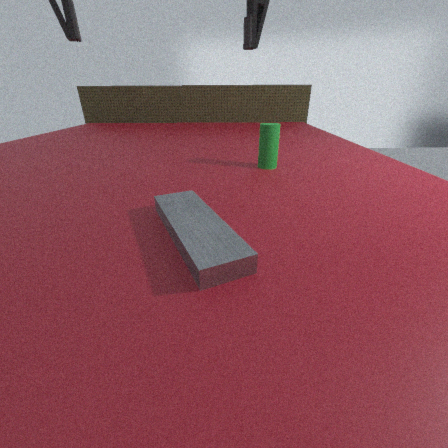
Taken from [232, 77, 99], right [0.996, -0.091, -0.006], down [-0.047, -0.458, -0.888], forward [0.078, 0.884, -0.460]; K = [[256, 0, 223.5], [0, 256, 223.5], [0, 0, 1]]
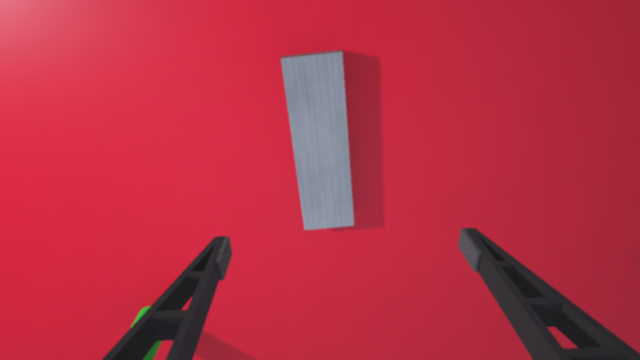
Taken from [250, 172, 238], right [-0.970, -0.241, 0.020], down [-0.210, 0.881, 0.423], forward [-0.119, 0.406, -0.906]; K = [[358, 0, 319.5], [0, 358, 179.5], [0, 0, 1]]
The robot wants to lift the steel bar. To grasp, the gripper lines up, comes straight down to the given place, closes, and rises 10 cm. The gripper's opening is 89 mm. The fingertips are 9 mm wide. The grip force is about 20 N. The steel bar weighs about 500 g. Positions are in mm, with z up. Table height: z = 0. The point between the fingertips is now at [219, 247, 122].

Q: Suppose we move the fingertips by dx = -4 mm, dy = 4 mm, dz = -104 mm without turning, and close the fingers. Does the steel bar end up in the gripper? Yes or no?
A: No
